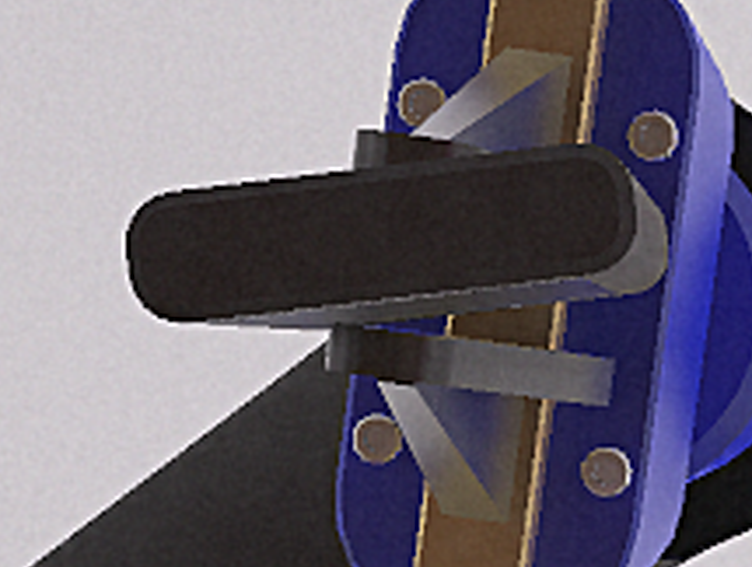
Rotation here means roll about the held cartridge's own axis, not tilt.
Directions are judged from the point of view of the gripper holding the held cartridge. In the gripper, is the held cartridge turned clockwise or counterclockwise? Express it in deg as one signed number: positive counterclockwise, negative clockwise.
-14.9
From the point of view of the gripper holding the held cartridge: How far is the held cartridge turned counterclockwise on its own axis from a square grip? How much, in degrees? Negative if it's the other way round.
-14.9
